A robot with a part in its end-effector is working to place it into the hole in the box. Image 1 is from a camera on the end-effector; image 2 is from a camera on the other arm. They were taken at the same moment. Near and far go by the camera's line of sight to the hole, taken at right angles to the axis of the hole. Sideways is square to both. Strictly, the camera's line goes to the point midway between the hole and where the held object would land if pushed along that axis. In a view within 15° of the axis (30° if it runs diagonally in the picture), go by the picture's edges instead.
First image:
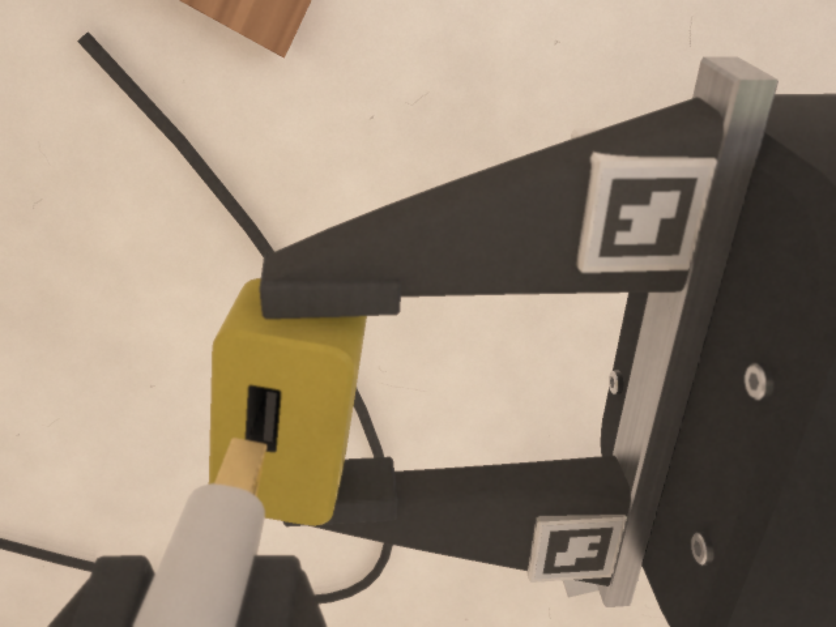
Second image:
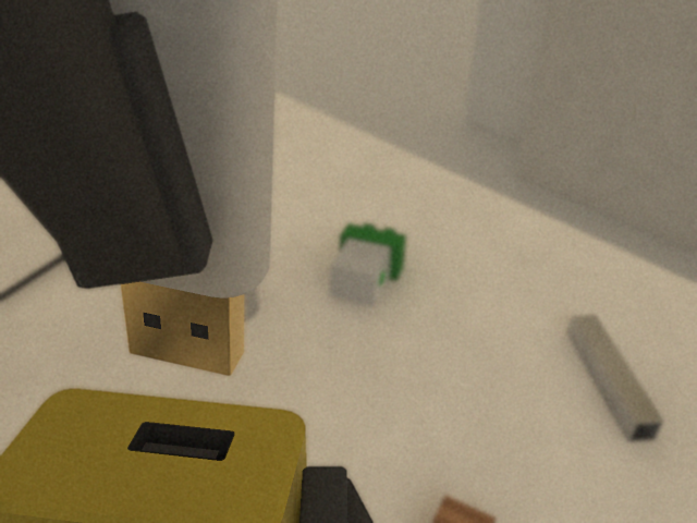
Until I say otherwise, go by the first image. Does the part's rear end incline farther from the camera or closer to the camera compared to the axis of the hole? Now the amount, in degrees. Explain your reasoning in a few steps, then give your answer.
If it were straight, the part would be seen about 46° from end-on
It's seen about 41° from end-on
Its rear end leans 46 - 41 = 5° closer to the camera, so its tip points farther from the camera
So: 5° closer

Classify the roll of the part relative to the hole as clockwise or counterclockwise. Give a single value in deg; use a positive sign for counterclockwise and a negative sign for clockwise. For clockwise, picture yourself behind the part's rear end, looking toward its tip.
-4

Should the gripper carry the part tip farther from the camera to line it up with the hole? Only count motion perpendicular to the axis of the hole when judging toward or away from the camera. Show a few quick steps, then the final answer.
The first image: tip at [243, 475], hole at [262, 419]
The second image: tip at [187, 353], hole at [182, 440]
Let g be the gap along the axis, d the offset away from the first image's camera, and s the offset to the right in the first image
s ≈ 0.2 mm
In the first image it looks 7.7 mm out along the axis: 0.67 g + 0.74 d = 7.7
In the second image it looks 2.2 mm across the axis (right is positive): -0.77 d - 0.64 s = 2.2
Solving: g = 14.8 mm, d = -3.0 mm
So: yes

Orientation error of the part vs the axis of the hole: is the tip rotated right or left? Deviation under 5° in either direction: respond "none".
none

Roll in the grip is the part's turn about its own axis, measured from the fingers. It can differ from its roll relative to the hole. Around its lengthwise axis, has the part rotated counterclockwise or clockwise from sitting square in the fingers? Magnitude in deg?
15° clockwise
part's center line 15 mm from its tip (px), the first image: [214, 559]
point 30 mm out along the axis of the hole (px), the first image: [200, 583]
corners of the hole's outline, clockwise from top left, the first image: [247, 384], [282, 389], [276, 453], [244, 448]
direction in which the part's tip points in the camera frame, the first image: [0.01, -0.45, 0.89]
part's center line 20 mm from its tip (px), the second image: [177, 194]
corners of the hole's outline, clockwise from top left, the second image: [142, 421], [236, 431], [224, 461], [125, 450]
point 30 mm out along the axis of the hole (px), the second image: [145, 227]
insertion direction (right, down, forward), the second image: [-0.01, 0.87, 0.50]
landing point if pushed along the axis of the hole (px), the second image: [201, 448]
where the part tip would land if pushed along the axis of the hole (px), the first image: [269, 405]

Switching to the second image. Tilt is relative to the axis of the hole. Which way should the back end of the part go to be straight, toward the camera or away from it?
Away from the camera, by 4°.

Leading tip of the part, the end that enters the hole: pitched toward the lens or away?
Away
